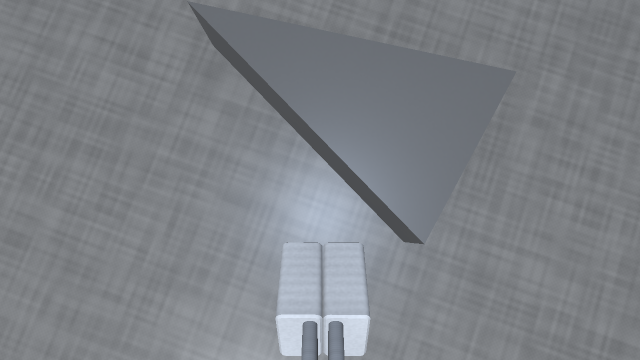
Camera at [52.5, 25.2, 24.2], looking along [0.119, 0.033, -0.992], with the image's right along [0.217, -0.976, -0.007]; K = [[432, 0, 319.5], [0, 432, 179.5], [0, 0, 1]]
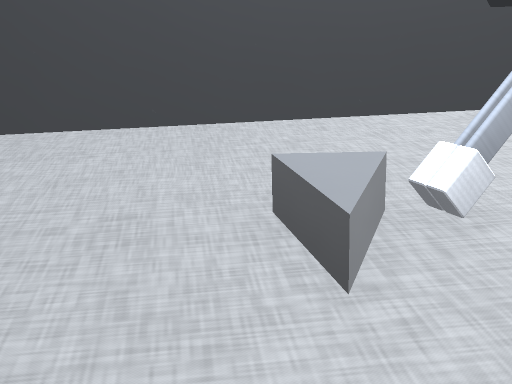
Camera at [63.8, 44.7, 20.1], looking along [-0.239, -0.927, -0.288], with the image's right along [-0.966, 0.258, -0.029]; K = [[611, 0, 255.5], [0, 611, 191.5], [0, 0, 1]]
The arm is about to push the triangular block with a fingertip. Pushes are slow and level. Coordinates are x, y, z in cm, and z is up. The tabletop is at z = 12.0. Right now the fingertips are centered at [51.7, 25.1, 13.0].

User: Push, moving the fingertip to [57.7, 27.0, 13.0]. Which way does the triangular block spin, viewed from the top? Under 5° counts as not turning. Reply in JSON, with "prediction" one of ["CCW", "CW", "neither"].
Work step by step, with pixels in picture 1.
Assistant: The push goes from [322, 263] to [299, 32].
In picture 1, it goes mostly up.
The center of mass is at [368, 116].
The push's line passes left of the center of mass.
Pushing up, left of the center of mass, turns it clockwise.
Answer: {"prediction": "CW"}

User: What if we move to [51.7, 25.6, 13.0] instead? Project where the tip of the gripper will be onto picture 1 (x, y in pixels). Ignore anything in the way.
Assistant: [302, 258]

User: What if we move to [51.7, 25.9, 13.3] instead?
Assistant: [291, 257]
